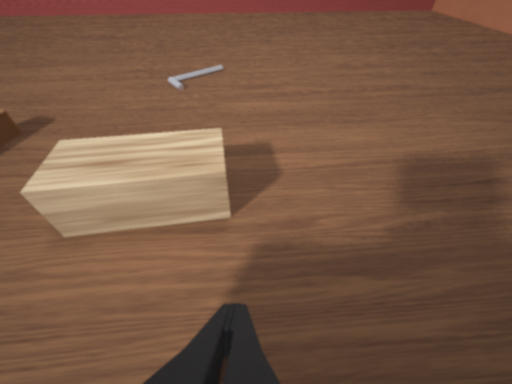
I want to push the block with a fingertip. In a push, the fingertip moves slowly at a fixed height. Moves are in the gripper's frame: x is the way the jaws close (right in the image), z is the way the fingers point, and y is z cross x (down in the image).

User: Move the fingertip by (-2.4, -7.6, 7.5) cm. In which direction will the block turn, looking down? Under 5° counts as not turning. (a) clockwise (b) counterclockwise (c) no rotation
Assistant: b

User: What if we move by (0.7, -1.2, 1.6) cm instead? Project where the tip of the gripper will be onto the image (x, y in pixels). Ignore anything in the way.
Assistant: (252, 276)

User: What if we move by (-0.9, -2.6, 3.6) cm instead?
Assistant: (227, 240)

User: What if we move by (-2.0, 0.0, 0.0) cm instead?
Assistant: (190, 313)

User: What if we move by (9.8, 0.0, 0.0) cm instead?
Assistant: (451, 318)

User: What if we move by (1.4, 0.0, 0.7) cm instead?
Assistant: (264, 307)
